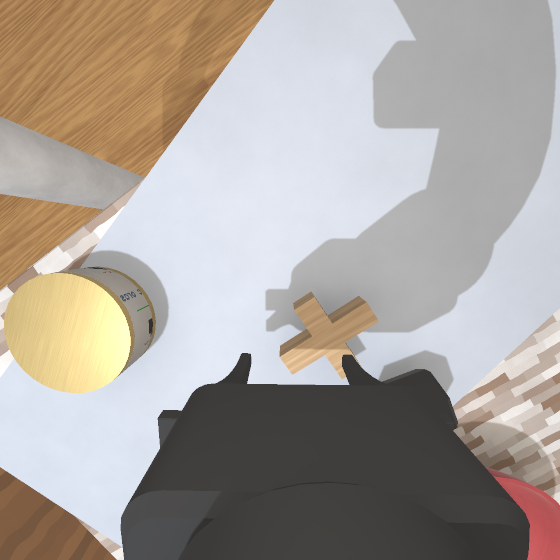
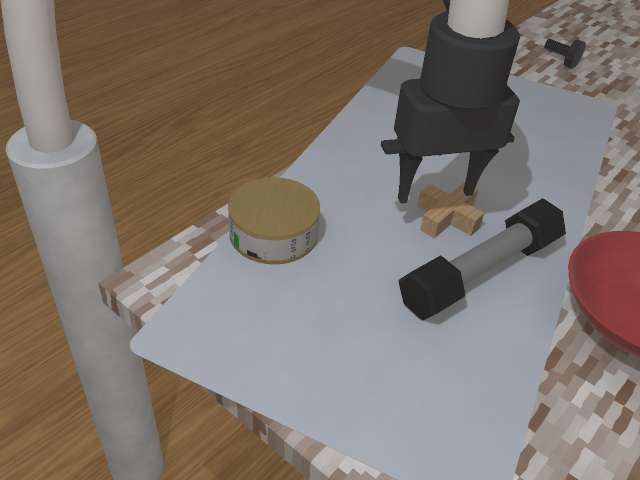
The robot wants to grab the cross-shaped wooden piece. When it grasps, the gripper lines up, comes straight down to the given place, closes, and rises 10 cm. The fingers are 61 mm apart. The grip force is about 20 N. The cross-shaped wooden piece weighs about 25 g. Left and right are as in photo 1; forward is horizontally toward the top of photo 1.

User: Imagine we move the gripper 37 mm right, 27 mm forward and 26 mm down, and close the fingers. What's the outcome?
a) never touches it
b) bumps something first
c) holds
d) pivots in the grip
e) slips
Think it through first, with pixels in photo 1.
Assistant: Open fingertips: (303, 310) and (385, 310)
Their height above the table: 10 mm
Way in: a finger hits the cross-shaped wooden piece at (304, 308).
Answer: b

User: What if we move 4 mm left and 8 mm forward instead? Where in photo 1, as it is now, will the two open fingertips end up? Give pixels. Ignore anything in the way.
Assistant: (245, 348) and (336, 349)
